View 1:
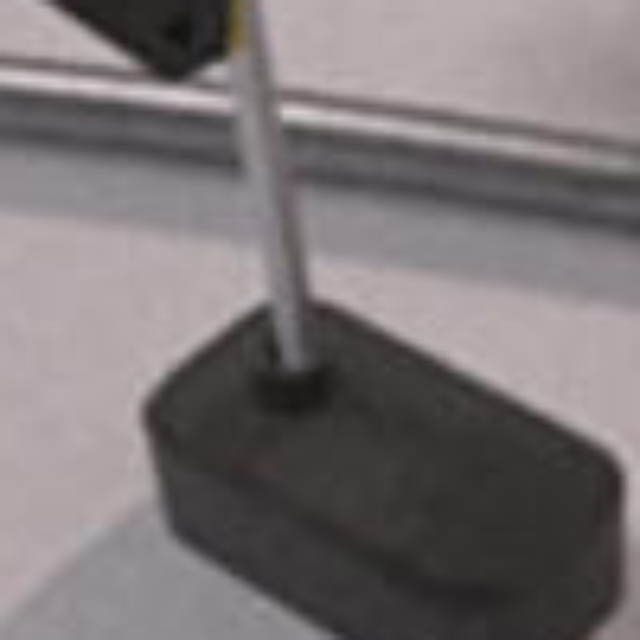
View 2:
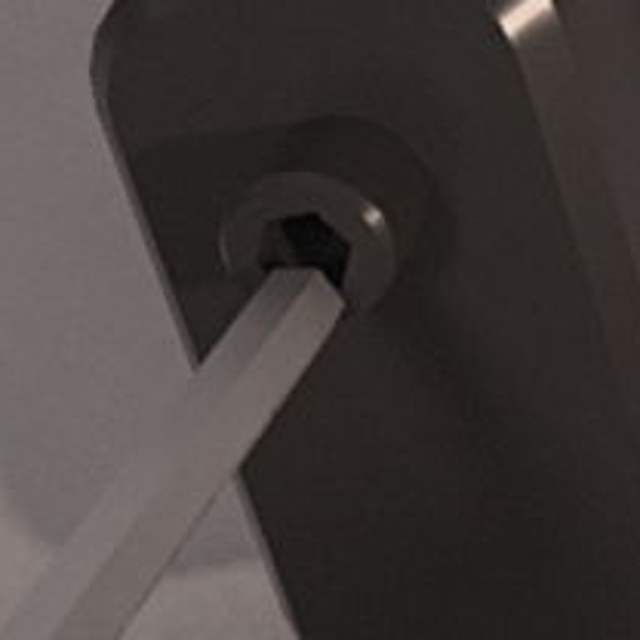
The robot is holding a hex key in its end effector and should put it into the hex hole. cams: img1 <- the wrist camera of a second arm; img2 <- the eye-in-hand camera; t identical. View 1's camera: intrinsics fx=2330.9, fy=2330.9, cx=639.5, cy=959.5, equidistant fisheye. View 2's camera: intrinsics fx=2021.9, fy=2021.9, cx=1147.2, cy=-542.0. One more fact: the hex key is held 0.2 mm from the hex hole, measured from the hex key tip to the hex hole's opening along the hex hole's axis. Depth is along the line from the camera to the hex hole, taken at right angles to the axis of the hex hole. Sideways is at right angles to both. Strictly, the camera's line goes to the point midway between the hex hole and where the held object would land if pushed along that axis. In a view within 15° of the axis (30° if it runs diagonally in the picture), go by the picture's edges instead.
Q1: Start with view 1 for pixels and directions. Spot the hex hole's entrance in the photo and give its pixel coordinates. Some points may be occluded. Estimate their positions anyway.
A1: (290, 345)
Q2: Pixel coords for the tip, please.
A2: (303, 356)
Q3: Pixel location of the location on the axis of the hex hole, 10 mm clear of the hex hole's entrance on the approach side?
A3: (277, 257)
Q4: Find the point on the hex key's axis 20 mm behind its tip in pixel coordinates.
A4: (269, 177)
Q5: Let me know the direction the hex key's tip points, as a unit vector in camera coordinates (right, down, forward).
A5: [0.03, 0.53, 0.85]
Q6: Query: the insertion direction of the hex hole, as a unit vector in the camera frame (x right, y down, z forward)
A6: [0.00, 0.54, 0.84]
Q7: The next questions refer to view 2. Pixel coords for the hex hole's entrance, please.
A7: (303, 254)
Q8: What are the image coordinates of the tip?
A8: (303, 299)
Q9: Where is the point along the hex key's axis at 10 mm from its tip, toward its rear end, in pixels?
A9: (189, 457)
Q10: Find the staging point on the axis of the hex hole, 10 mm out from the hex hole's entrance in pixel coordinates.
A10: (196, 410)
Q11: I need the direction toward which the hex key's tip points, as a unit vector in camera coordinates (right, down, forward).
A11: [0.06, -0.24, 0.97]
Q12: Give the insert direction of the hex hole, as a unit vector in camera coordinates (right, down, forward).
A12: [0.03, -0.25, 0.97]
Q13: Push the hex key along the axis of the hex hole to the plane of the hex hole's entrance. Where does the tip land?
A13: (305, 296)
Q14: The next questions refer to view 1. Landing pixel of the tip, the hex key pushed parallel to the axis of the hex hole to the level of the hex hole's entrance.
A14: (303, 358)
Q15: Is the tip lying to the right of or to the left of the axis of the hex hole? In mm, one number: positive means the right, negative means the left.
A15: +1.0
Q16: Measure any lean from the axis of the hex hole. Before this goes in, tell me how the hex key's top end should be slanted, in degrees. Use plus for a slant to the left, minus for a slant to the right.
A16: -2°
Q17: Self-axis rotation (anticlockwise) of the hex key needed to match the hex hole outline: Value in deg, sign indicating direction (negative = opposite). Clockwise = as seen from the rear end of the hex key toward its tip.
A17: +10
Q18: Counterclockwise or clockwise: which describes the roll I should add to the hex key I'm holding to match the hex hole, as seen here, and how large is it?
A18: Counterclockwise, 10°.
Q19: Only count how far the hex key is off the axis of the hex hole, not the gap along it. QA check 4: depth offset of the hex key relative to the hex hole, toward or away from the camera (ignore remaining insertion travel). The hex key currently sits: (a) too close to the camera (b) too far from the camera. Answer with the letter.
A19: a
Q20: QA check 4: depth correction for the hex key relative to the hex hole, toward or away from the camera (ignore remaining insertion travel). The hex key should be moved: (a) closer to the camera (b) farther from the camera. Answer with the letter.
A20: b
